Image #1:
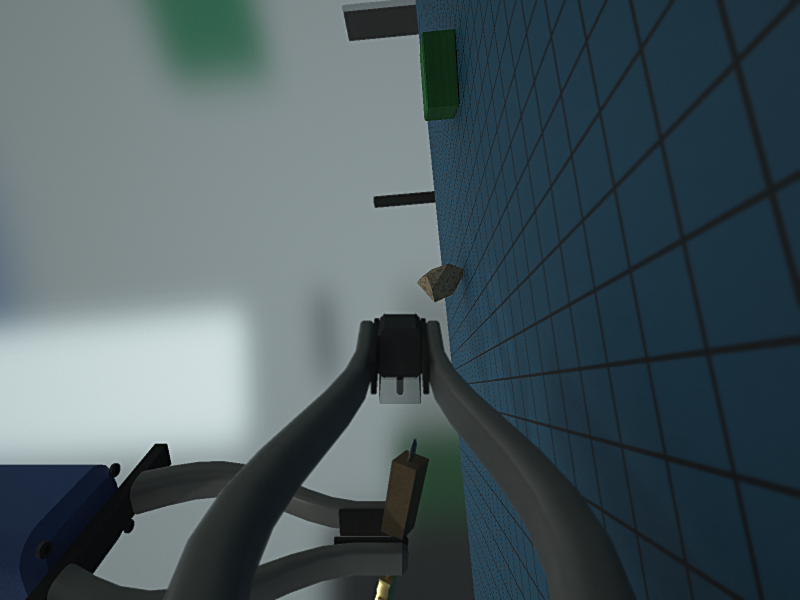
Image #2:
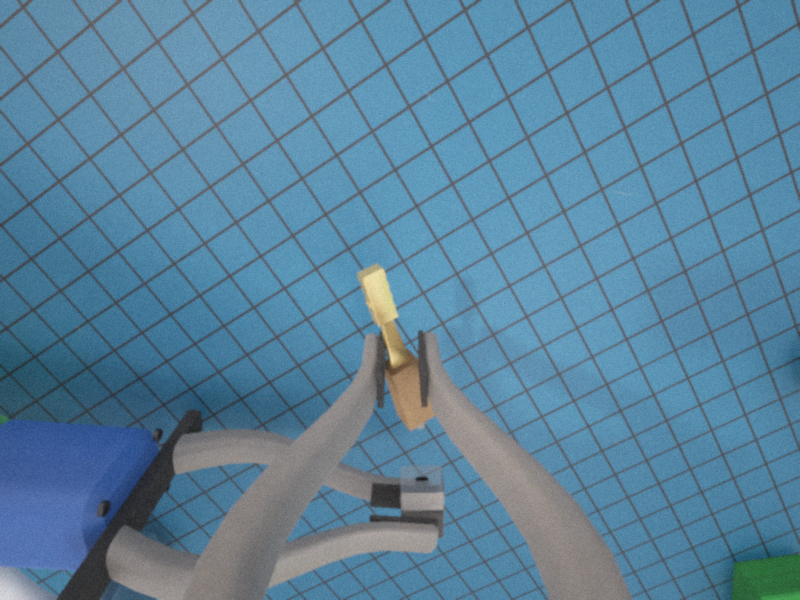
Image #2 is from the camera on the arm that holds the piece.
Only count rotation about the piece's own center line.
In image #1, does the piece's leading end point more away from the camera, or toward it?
Toward
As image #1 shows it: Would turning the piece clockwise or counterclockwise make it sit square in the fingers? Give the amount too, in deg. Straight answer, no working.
29° counterclockwise
